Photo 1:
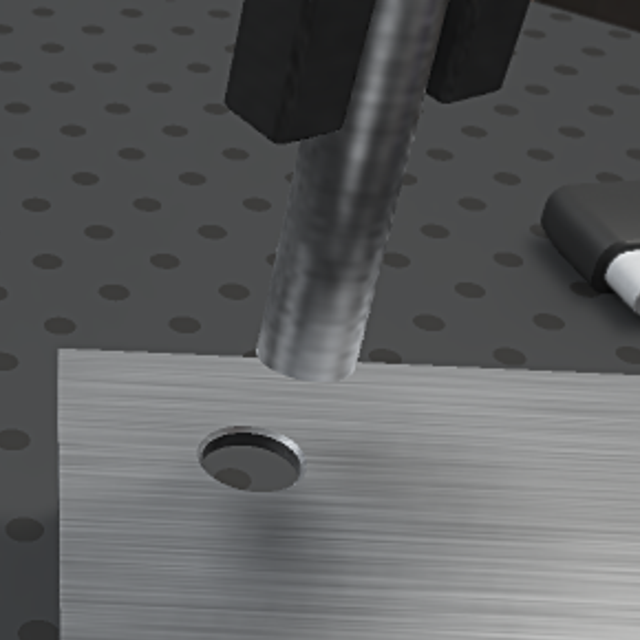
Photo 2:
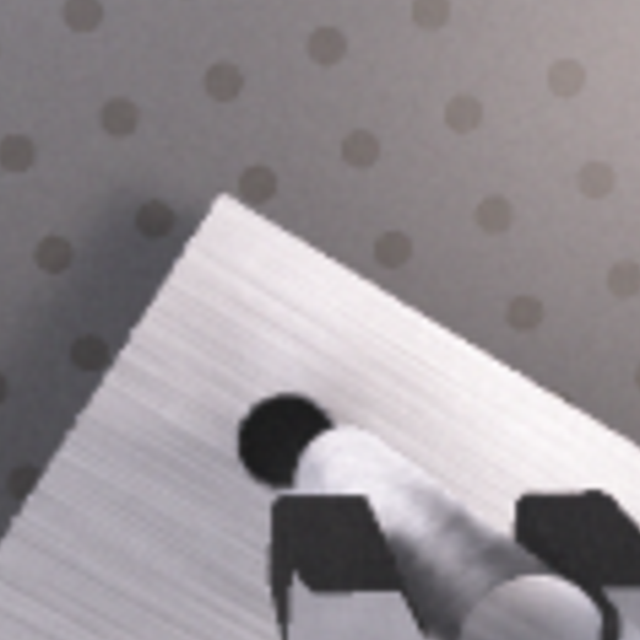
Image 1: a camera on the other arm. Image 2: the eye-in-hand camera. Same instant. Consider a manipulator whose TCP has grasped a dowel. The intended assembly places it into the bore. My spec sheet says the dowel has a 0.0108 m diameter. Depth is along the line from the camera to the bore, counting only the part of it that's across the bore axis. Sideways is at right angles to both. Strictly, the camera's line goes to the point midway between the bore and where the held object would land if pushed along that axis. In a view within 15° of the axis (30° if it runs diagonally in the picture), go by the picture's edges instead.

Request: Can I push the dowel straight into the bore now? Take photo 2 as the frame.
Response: No. Tilt the dowel's rear end 7° left, pivoting on its tip. Shift the dowel 4.4 mm left and 2.1 mm toward the camera. Then slide it straight in.
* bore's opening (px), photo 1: [252, 458]
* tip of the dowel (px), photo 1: [305, 358]
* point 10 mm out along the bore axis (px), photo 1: [266, 384]
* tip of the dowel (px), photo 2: [345, 477]
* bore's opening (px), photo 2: [287, 444]
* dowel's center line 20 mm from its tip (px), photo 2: [401, 529]
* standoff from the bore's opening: 11.9 mm
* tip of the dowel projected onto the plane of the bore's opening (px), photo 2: [329, 445]
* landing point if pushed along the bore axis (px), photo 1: [287, 446]
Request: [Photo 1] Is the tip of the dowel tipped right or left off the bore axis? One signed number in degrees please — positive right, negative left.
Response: -1
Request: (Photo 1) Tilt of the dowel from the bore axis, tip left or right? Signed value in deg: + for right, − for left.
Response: -1
